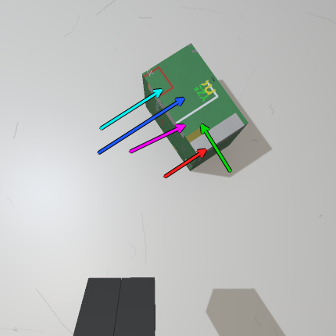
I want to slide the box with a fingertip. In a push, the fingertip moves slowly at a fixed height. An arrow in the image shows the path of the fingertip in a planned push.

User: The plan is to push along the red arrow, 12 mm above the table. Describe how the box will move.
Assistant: It slides, and turns counterclockwise by about 35° (seen from above).
